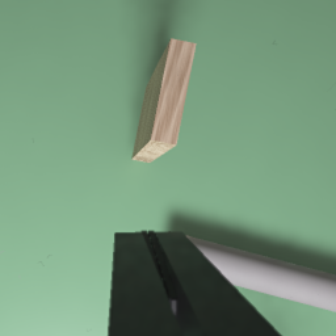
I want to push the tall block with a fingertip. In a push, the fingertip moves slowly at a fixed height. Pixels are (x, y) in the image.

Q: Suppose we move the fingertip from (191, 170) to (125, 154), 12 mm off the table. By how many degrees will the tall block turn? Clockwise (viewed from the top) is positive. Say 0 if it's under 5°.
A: 38
